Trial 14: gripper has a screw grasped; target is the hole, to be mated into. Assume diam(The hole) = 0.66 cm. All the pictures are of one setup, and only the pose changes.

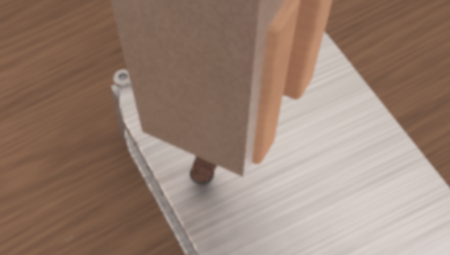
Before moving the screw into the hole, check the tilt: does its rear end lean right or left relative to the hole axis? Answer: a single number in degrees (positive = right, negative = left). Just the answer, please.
+8

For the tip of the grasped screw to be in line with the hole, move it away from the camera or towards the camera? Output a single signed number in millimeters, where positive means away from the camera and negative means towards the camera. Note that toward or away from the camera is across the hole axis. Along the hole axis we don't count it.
0

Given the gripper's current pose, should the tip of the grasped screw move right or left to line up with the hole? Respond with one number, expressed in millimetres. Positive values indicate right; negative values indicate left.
0

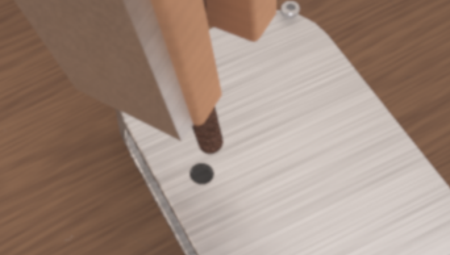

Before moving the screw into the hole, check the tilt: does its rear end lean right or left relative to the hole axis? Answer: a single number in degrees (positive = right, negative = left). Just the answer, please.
-11

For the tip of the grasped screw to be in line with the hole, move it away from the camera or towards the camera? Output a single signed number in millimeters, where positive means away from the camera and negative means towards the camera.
+1

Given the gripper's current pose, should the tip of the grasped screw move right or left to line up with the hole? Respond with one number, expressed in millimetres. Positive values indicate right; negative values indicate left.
-1

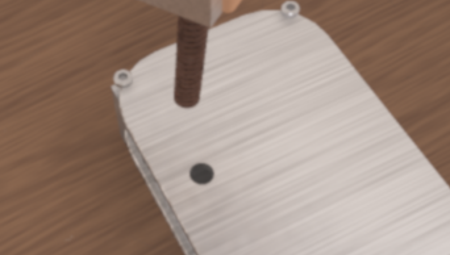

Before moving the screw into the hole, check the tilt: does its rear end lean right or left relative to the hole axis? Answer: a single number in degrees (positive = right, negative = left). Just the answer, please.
+2

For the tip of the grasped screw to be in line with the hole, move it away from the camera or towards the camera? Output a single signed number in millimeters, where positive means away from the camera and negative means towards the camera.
-5

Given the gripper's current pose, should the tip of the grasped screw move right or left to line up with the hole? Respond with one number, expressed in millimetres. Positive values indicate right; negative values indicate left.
+5

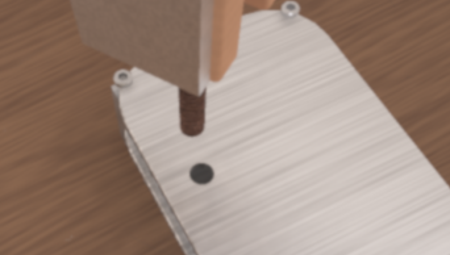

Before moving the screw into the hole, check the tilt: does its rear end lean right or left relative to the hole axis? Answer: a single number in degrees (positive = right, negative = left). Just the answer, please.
-2

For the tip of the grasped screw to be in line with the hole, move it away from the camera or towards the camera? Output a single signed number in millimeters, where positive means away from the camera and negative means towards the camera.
-2

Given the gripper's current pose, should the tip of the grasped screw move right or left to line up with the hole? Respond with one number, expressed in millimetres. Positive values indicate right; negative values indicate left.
+3

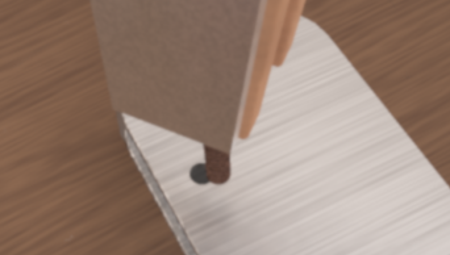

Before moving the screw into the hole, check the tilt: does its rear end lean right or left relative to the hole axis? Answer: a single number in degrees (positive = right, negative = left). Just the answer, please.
-7

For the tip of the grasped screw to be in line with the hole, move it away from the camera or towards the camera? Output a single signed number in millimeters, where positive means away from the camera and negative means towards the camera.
+5

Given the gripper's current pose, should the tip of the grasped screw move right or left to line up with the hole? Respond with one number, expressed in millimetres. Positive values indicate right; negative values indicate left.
-4

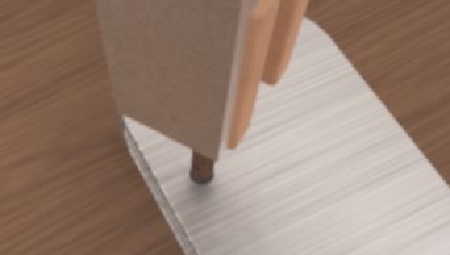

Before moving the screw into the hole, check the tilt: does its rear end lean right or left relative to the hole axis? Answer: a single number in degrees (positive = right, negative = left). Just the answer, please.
0

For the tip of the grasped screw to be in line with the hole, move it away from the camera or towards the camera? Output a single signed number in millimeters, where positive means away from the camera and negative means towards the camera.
0

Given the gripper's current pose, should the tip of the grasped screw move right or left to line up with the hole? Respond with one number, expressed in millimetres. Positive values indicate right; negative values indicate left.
0
